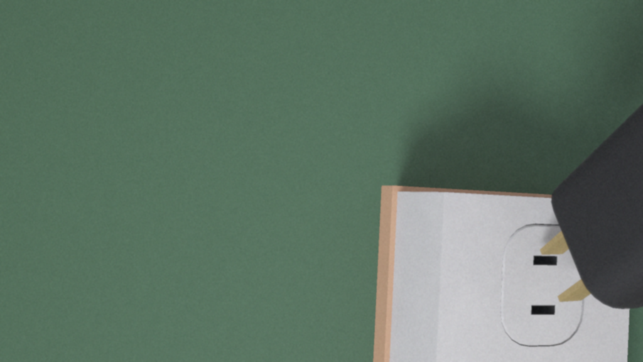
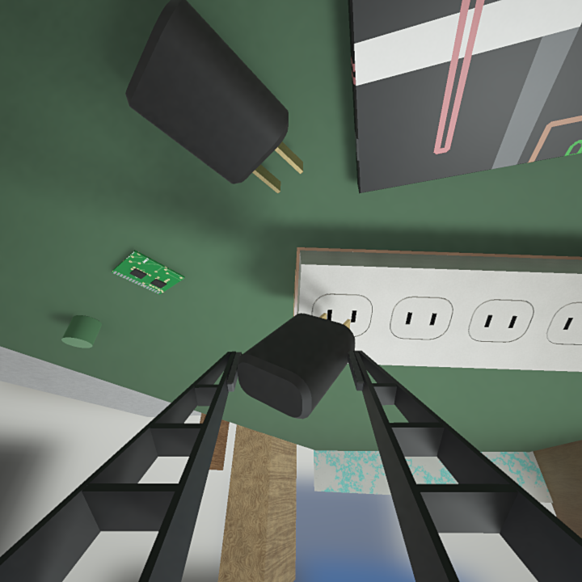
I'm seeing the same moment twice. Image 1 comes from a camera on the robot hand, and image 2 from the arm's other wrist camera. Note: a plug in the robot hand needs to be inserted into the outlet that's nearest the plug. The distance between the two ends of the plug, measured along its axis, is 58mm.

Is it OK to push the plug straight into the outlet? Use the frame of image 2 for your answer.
Not yet. Swing the plug's tail end 30° to the right and 12° away from the viewer, pivoting on its tip. Twist it 3° clockwise, as seen from its tail end. Shift the plug 3.0 mm to the right and 1.1 mm away from the viewer. Then guide it straight in.
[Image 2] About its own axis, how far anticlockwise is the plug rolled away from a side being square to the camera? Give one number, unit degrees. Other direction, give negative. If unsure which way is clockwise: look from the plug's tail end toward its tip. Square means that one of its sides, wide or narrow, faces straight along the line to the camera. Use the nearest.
36
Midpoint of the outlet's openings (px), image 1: (544, 285)
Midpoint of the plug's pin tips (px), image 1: (559, 275)
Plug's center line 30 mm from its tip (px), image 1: (638, 214)
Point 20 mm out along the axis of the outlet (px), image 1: (599, 297)
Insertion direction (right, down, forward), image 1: [-0.31, 0.00, 0.95]
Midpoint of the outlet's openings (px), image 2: (341, 316)
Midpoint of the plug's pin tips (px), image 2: (337, 321)
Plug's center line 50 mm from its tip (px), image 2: (280, 376)
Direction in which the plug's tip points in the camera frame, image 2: [0.55, -0.32, 0.77]
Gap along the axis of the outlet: 5.7 mm
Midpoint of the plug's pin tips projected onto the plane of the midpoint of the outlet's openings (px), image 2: (335, 315)
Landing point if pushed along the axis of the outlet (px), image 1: (544, 272)
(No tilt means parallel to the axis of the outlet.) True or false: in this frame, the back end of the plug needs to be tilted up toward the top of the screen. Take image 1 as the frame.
False
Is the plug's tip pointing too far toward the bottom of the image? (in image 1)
Yes
